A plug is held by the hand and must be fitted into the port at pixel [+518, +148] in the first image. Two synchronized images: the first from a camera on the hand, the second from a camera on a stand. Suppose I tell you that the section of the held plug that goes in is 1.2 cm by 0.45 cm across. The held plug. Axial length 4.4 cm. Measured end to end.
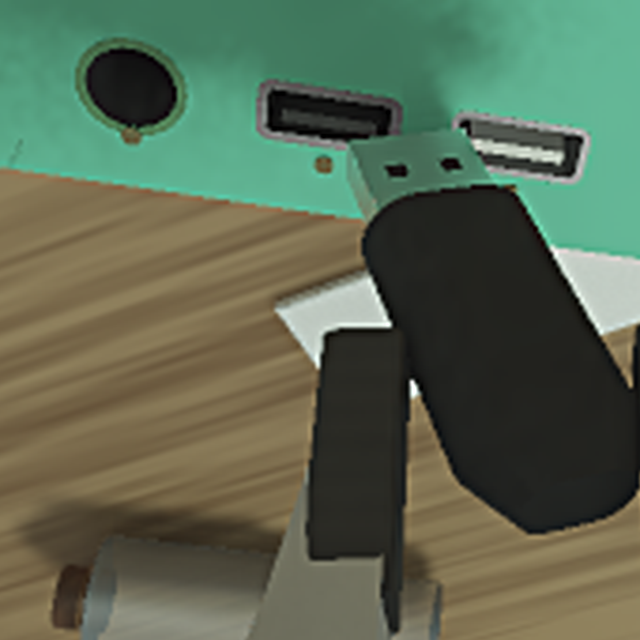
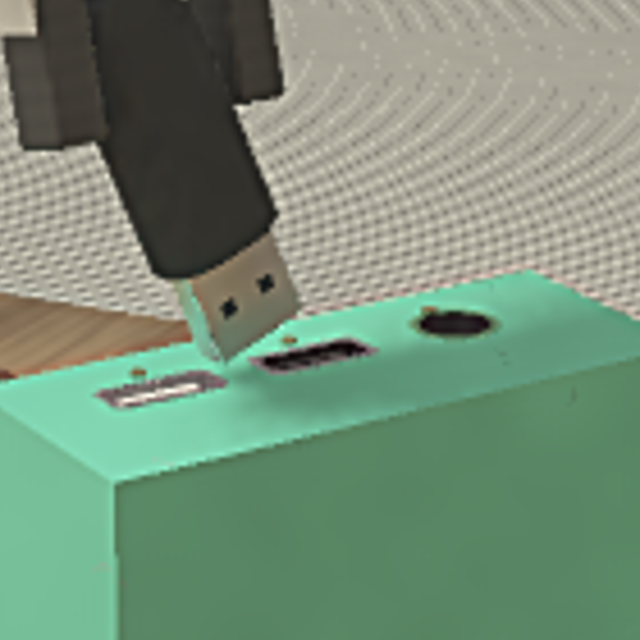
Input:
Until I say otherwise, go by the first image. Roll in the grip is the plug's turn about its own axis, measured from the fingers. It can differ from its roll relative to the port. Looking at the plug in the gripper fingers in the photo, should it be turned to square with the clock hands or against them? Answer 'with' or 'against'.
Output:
against

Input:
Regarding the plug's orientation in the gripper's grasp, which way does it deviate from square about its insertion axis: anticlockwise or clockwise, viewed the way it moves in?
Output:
Clockwise

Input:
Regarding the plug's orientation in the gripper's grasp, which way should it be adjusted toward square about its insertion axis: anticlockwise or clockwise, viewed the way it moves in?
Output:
Anticlockwise

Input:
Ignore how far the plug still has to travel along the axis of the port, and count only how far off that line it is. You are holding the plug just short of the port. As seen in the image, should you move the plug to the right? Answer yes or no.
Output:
Yes

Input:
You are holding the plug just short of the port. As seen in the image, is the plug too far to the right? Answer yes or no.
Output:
No

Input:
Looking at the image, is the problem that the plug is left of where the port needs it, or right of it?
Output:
It's left of it.

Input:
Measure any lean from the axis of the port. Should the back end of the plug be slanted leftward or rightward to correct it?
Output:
It should be slanted leftward.

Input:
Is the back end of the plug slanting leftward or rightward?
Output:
It slants rightward.

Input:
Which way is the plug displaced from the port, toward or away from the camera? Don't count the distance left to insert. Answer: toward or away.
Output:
toward

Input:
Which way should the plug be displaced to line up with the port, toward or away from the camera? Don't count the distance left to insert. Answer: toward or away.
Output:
away

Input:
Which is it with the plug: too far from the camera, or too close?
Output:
Too close to the camera, 1.7 mm.

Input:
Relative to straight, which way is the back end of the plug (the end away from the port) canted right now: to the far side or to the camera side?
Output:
Far side

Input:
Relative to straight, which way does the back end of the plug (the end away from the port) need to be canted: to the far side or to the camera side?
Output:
Camera side

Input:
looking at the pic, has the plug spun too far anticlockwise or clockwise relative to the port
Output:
anticlockwise
